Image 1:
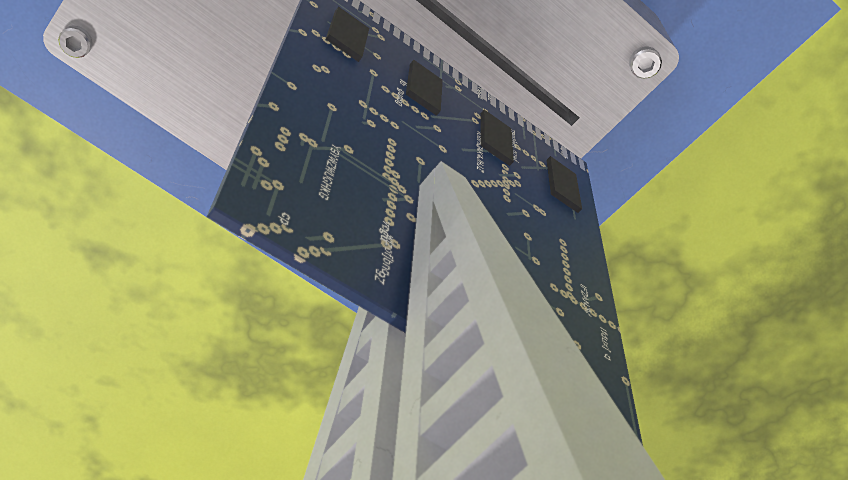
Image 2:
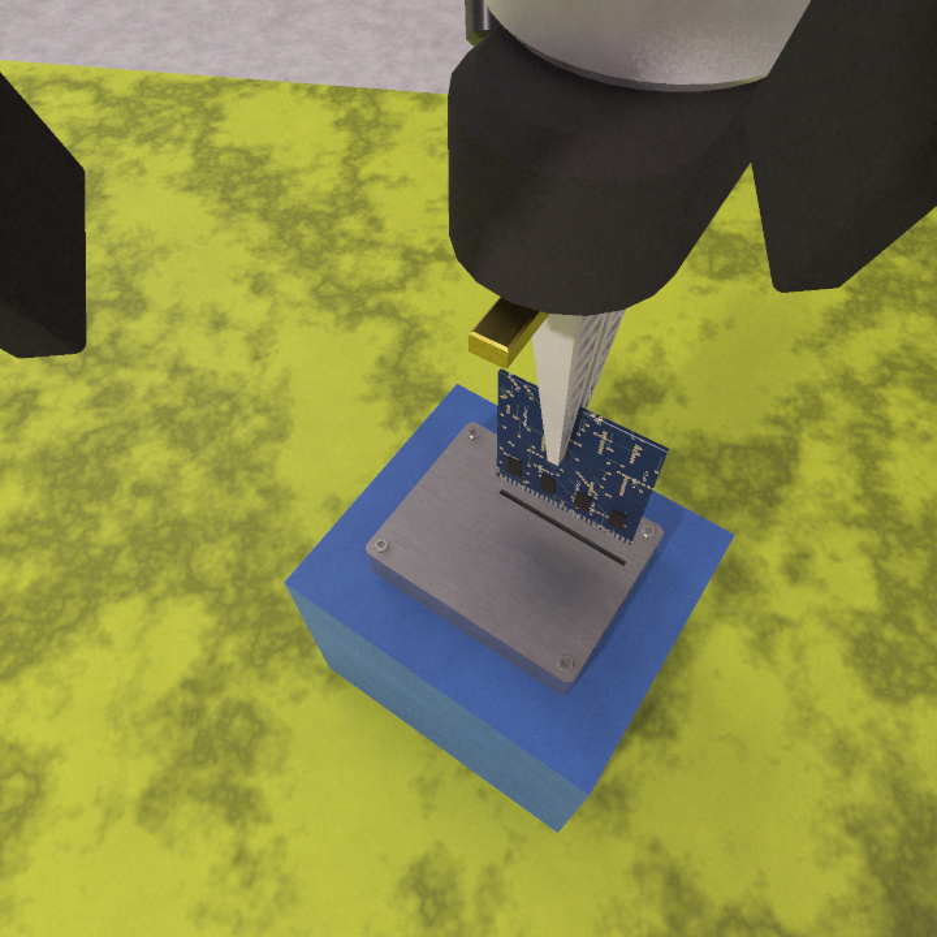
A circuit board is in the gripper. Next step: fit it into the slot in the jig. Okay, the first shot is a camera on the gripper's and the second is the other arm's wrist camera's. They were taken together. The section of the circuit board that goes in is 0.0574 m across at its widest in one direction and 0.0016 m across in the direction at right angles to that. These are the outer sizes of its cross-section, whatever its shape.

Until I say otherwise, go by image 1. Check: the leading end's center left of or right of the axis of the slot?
left
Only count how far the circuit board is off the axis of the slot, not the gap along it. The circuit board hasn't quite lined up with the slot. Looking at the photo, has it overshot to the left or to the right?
It has overshot to the left.
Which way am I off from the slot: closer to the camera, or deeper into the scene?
Deeper into the scene.
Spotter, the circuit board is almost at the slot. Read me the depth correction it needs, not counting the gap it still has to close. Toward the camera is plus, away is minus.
+1.2 mm
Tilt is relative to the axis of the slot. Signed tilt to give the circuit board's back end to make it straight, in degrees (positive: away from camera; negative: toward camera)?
-2°
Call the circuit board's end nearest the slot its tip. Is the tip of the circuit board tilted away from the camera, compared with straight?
No
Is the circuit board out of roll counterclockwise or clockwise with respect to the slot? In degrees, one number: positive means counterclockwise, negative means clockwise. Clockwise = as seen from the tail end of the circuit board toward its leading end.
3
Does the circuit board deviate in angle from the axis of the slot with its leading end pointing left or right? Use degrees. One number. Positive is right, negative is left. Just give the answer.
2
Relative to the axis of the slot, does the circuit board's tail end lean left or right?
left
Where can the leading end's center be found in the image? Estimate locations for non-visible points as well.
[456, 74]
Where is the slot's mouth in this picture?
[462, 29]
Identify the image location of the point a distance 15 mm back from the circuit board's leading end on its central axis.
[454, 116]
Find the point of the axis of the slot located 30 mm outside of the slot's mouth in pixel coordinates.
[466, 98]
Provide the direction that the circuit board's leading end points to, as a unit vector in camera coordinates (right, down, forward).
[0.04, -0.58, 0.81]
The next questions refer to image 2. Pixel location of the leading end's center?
[562, 508]
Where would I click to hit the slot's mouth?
[561, 526]
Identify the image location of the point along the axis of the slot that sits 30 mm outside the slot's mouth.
[569, 489]
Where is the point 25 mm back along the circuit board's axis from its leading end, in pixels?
[568, 477]
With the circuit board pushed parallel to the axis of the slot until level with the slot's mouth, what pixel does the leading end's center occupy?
[558, 529]
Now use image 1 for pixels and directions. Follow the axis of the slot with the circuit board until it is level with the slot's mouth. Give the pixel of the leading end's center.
[455, 36]
